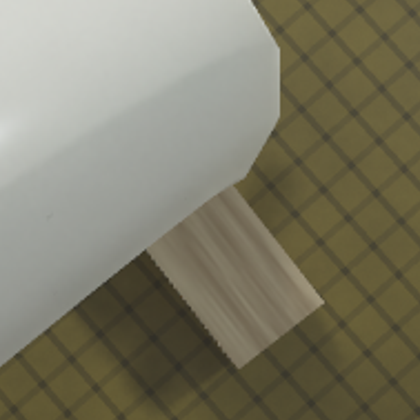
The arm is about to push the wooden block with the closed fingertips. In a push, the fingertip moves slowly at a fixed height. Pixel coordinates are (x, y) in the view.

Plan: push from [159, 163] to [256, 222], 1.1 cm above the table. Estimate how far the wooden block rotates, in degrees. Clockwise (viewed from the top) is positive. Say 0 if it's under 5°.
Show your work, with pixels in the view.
In the view, it goes mostly right.
The center of mass is at [228, 272].
The push's line passes above the center of mass.
Pushing right, above the center of mass, turns it clockwise.
Answer: 32
